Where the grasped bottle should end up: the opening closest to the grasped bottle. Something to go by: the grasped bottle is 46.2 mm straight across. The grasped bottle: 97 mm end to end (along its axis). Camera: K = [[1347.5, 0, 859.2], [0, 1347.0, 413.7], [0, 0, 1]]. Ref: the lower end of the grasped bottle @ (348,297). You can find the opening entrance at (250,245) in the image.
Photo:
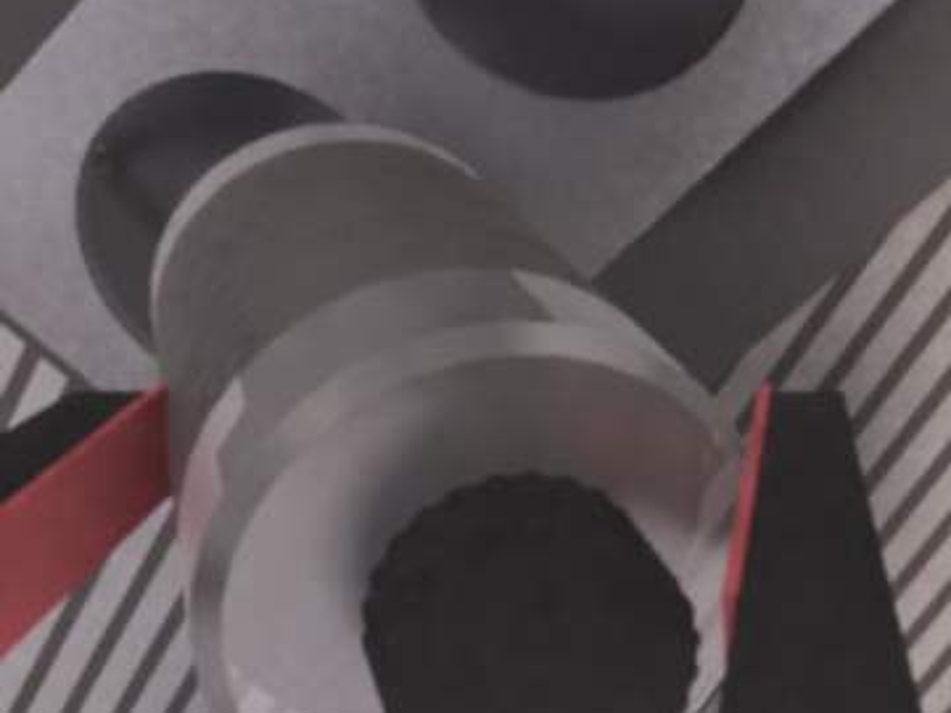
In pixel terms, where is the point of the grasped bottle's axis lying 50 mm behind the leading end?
(424,439)
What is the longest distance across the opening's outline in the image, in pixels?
370 px
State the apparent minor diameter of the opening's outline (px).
307 px
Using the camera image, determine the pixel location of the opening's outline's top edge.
(218,70)
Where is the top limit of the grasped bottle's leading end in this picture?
(323,137)
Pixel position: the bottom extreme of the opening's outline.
(279,403)
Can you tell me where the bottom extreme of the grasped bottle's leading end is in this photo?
(371,442)
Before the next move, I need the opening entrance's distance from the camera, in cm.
21.1 cm
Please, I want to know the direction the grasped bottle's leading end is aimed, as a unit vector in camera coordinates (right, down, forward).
[-0.46, -0.36, 0.81]
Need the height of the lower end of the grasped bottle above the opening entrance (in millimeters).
16 mm
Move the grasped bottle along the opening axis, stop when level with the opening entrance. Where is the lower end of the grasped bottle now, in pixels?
(388,261)
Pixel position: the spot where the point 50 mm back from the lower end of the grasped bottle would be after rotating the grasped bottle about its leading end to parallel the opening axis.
(170,459)
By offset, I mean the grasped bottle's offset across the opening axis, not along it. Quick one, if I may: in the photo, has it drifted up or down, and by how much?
Down, 2 mm
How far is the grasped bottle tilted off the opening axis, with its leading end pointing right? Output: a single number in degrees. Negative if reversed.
-27
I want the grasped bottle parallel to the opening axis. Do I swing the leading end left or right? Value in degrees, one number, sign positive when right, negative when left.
27
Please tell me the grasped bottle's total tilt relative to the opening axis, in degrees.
27 deg
